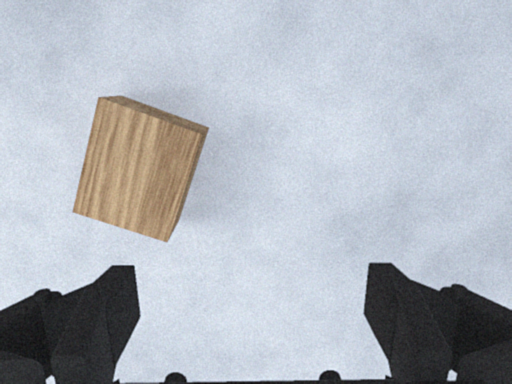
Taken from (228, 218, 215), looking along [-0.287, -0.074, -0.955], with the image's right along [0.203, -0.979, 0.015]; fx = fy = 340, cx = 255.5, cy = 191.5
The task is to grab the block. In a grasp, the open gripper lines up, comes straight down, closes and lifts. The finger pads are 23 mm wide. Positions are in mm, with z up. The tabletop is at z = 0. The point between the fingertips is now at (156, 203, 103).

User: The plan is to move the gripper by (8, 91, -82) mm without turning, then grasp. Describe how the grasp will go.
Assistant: A finger hits the block on the way in.
